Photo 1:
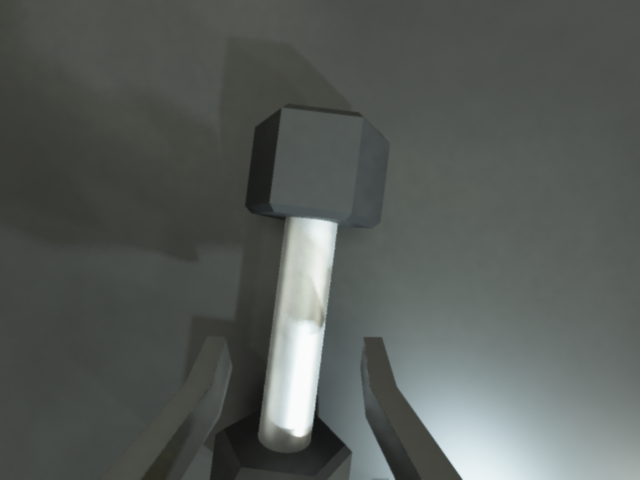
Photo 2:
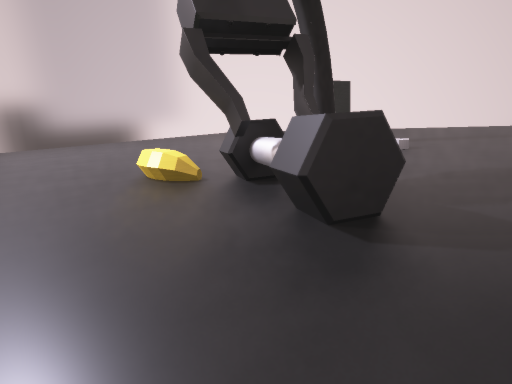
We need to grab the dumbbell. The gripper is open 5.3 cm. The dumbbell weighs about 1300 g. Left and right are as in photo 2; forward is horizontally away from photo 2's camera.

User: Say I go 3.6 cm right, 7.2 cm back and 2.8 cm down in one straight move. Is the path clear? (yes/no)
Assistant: no
